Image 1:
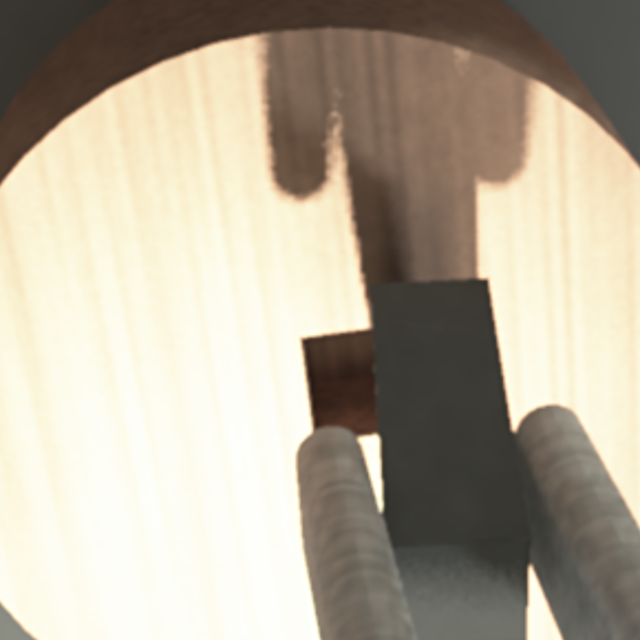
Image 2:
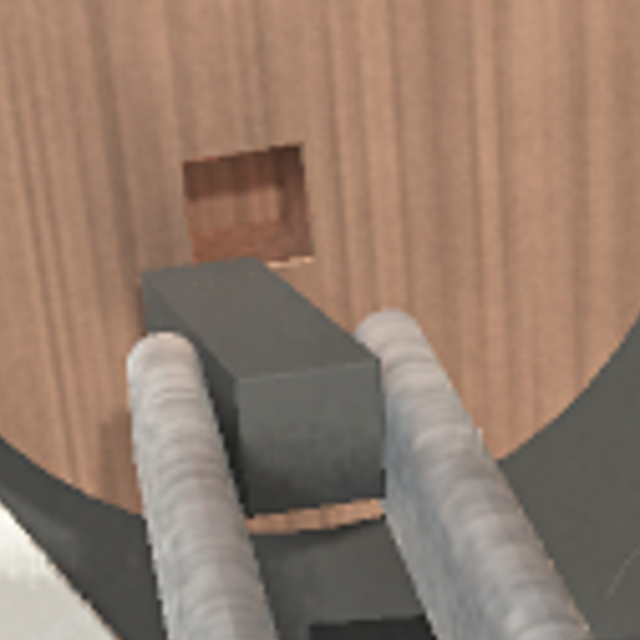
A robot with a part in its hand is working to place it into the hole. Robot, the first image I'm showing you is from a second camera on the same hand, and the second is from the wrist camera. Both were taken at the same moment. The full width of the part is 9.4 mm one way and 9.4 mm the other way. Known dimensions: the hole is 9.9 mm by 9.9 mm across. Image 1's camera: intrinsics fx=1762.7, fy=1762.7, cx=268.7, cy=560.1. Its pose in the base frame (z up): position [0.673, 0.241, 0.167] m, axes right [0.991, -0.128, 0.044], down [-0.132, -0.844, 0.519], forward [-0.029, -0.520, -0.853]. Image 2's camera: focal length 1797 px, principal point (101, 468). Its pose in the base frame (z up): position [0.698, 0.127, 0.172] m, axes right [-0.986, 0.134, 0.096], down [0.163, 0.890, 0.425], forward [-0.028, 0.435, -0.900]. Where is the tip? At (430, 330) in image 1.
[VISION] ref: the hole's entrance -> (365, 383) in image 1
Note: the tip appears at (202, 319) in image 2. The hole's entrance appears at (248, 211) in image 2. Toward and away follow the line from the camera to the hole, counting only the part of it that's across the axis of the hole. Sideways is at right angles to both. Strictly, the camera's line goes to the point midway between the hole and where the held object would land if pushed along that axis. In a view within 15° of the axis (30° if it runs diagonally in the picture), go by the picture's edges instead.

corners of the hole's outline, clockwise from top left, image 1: (302, 339), (417, 323), (427, 426), (315, 441)
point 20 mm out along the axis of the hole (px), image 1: (389, 497)
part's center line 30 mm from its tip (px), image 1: (454, 558)
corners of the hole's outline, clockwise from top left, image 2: (183, 164), (302, 145), (312, 257), (196, 276)
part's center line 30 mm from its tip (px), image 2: (297, 422)
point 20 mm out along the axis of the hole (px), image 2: (295, 292)
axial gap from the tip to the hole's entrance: 5.5 mm
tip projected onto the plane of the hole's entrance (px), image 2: (192, 296)
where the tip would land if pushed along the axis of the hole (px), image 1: (422, 303)
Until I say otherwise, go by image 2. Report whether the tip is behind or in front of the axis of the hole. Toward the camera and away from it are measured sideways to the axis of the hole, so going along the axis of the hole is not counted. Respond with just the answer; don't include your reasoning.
behind
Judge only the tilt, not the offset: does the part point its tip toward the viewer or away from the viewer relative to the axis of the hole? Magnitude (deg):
away, 5°
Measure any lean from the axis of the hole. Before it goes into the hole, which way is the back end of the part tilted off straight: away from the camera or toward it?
The back end is tilted 5° toward the camera.
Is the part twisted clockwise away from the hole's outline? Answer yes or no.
Yes
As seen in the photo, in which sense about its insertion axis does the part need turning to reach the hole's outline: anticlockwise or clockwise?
anticlockwise
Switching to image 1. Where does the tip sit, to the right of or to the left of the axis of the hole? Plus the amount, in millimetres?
right, 6.3 mm
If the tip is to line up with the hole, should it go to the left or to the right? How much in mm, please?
left, 6.3 mm
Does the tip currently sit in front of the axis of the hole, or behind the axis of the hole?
in front
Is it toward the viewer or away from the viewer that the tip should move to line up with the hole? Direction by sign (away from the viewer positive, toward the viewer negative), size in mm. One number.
5.9
